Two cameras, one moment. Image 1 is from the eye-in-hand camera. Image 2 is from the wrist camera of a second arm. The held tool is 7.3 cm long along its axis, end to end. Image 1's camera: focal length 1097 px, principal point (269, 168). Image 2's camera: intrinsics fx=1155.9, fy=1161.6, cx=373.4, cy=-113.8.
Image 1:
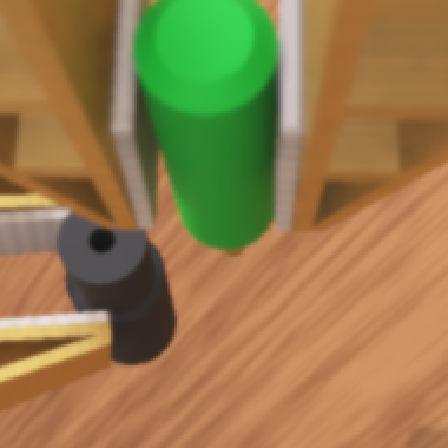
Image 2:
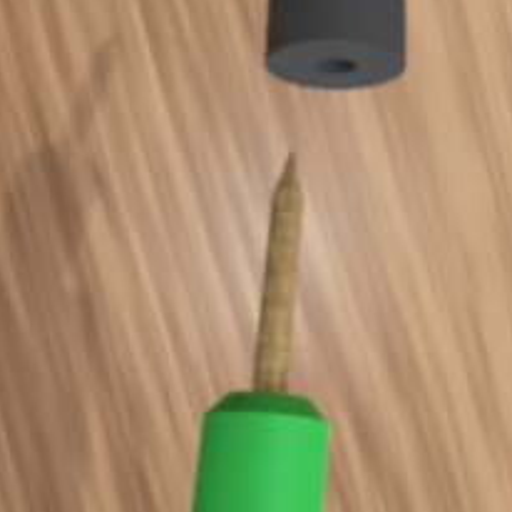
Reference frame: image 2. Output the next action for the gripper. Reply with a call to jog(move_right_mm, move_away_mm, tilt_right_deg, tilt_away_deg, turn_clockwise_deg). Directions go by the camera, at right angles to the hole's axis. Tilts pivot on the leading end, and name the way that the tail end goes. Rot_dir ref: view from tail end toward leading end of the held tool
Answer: jog(4.0, -19.2, 4, 2, 0)
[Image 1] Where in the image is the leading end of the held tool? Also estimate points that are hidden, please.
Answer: (234, 253)
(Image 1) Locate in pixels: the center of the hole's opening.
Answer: (101, 240)
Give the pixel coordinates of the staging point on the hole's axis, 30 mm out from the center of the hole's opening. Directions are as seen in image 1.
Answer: (71, 162)
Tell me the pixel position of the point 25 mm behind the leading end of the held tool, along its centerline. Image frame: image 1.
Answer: (227, 204)
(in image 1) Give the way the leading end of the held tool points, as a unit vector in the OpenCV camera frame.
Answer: [0.00, 0.31, 0.95]
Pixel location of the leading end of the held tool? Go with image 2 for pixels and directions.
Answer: (292, 152)
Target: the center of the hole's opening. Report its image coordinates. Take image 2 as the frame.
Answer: (335, 66)
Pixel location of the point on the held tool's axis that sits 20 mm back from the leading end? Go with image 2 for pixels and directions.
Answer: (272, 354)
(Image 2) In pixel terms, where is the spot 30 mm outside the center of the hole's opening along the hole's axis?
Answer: (329, 425)
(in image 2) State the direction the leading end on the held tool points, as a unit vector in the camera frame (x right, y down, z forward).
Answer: [0.06, -0.86, 0.51]
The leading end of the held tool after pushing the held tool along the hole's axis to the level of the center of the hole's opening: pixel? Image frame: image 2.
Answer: (293, 128)
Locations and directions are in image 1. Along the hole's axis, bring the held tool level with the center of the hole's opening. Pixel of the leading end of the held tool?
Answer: (234, 259)
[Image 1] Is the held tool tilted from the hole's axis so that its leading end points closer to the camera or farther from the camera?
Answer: Farther
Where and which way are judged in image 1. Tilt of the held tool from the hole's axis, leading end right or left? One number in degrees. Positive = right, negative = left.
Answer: +2
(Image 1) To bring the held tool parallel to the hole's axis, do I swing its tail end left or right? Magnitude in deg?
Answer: 2° right
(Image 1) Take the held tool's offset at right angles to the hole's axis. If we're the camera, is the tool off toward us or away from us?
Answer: toward us
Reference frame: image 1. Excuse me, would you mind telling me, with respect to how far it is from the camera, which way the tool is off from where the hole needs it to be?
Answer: Too near the camera
